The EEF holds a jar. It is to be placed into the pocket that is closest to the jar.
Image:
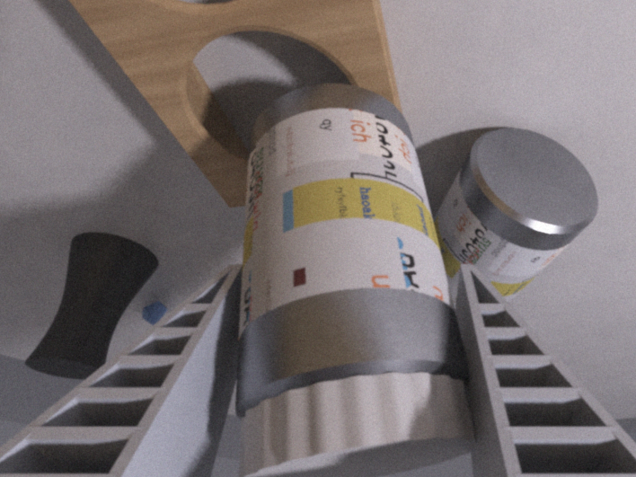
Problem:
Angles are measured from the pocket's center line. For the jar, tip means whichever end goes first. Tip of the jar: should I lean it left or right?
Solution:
Right.
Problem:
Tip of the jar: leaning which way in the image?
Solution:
Left
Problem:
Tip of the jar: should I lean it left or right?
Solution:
Right.
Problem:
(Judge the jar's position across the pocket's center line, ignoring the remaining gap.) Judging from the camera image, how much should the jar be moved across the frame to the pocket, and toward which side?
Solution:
20.1 mm toward the left
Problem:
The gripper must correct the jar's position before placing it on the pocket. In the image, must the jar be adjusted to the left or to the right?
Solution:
To the left
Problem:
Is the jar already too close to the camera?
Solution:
No
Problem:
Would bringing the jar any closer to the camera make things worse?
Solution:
No
